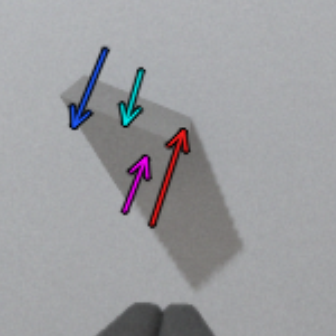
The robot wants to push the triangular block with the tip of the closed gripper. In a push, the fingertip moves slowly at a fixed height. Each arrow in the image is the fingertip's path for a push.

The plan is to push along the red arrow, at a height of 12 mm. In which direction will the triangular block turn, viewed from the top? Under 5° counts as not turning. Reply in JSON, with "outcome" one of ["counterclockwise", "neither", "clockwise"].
{"outcome": "counterclockwise"}
